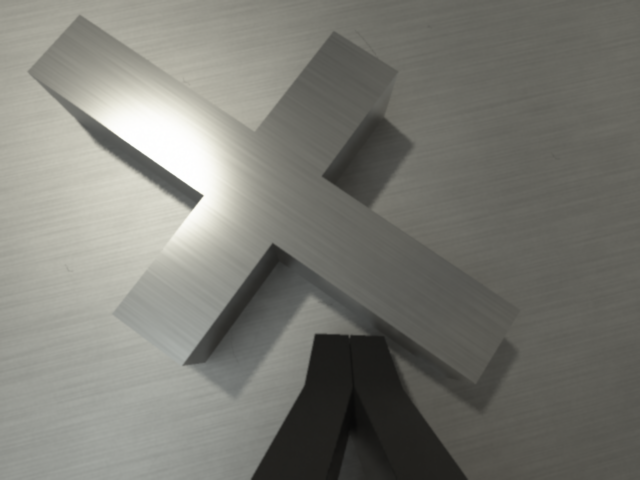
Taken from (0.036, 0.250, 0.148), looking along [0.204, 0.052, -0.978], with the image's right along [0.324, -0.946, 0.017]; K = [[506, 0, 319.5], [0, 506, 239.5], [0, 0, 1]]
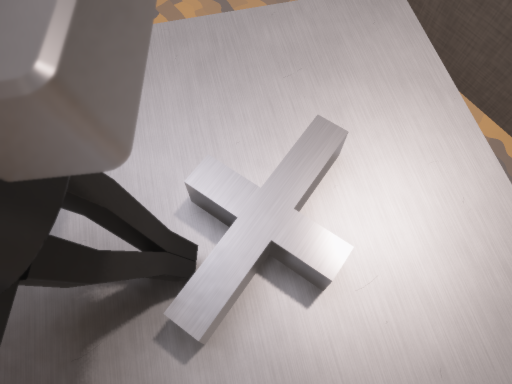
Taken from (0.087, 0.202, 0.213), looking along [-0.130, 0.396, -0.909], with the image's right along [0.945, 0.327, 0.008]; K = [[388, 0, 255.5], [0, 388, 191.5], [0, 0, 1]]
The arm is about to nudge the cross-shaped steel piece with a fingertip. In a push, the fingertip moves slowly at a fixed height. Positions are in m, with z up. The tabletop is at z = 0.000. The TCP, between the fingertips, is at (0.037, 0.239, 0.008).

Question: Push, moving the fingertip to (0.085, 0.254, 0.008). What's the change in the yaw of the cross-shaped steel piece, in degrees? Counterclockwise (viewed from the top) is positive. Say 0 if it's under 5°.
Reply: 33

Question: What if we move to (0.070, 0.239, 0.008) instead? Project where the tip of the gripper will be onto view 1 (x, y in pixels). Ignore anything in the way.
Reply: (384, 243)
